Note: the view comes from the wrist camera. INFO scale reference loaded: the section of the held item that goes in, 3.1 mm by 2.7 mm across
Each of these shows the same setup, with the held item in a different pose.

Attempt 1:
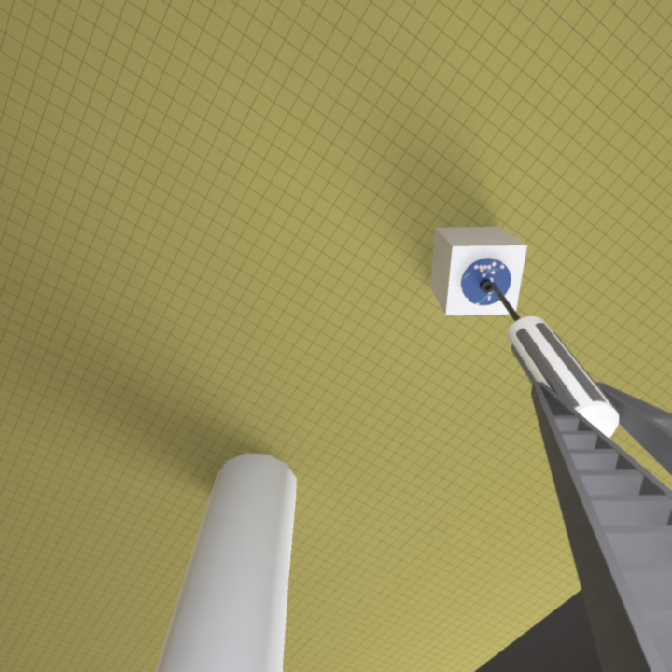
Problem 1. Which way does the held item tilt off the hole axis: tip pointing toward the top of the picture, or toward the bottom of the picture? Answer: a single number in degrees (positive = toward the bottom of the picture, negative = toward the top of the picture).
-6

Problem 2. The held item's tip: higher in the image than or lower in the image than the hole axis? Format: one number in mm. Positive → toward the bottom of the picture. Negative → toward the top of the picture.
-3.9

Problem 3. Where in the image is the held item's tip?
(492,283)

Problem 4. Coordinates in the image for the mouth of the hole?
(488,287)

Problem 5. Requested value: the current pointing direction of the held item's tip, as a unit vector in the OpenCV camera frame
[-0.01, -0.53, 0.85]

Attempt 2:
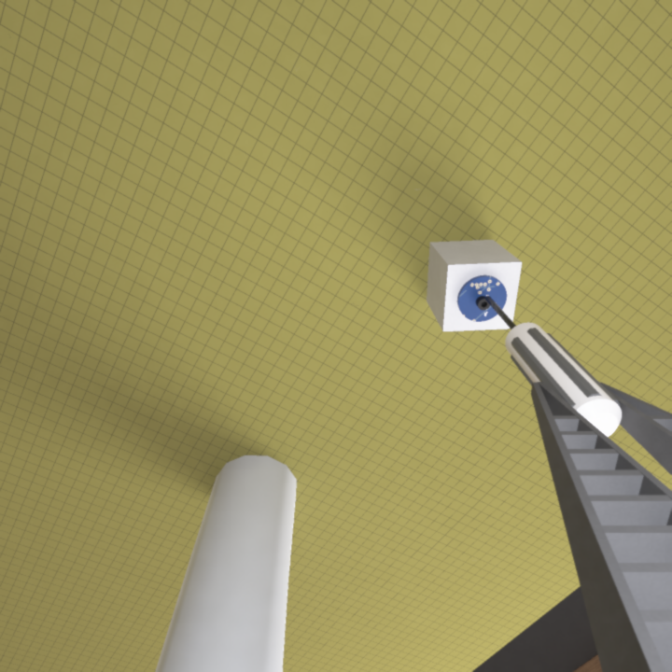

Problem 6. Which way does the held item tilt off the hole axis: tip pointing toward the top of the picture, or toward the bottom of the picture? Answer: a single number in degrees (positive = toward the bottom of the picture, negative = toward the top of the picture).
0

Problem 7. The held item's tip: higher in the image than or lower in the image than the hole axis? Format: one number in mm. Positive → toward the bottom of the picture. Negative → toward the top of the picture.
-5.1

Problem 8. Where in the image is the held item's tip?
(487,297)

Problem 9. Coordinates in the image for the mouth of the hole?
(484,304)

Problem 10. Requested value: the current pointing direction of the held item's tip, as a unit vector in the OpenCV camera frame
[-0.03, -0.45, 0.89]

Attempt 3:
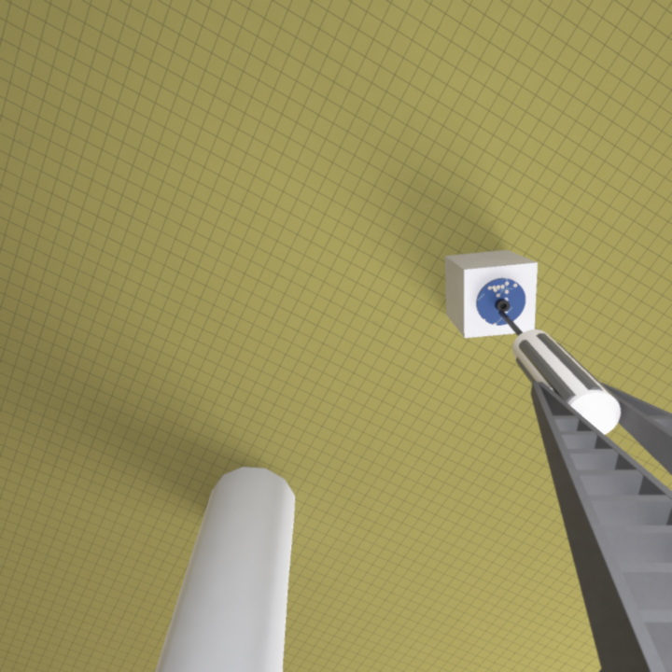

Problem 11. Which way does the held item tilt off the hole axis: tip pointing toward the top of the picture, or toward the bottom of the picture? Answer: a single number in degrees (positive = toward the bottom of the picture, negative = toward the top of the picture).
-2

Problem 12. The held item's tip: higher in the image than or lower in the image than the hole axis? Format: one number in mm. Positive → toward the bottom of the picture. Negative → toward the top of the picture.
2.1

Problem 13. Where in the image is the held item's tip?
(500,312)

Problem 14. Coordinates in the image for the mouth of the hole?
(503,306)

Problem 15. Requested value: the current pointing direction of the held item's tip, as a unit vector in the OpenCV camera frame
[0.06, -0.36, 0.93]
